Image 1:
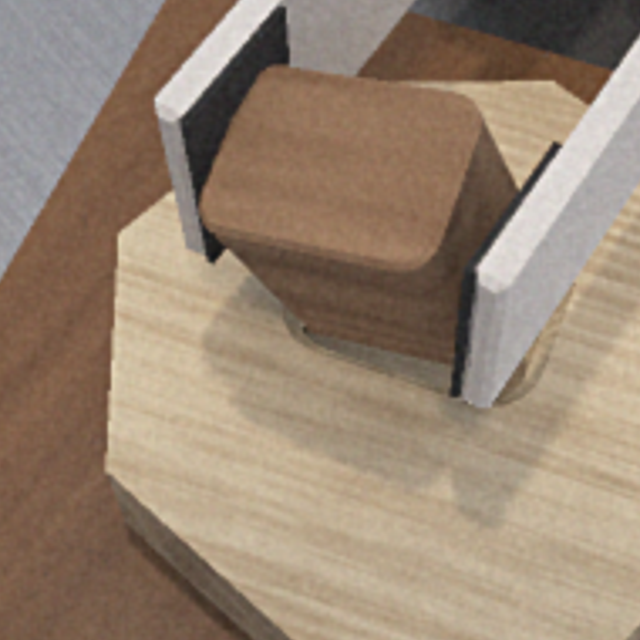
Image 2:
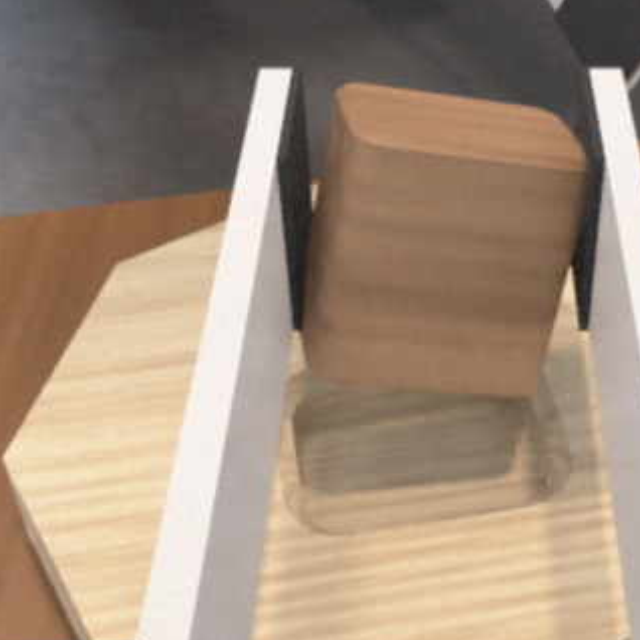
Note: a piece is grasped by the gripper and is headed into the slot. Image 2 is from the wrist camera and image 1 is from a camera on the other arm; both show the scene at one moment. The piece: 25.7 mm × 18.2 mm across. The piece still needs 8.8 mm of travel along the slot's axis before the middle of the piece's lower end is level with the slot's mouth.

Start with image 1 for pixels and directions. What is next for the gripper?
Tilt the piece's tail end 19° right and 11° to the far side, pivoting on its leading end. Shift the piece 1 mm right and 4 mm to the far side. Then slide it straight in.

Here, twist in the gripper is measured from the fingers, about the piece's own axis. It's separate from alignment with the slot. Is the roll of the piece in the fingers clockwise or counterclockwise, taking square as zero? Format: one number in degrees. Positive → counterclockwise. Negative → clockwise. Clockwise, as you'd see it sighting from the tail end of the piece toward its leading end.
12
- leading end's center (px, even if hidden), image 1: [419, 278]
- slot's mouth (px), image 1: [428, 294]
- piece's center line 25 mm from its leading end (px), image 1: [342, 173]
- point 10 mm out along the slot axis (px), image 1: [432, 244]
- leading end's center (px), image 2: [413, 350]
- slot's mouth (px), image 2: [420, 431]
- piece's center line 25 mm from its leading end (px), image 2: [460, 142]
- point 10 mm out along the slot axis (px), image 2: [419, 370]
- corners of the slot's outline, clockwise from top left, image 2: [286, 381], [518, 347], [565, 484], [306, 527]
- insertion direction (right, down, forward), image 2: [-0.01, 0.79, 0.62]
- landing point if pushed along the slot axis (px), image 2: [413, 403]
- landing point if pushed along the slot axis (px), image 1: [416, 321]

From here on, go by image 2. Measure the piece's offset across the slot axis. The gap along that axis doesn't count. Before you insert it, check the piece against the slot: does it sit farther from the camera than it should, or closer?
Farther
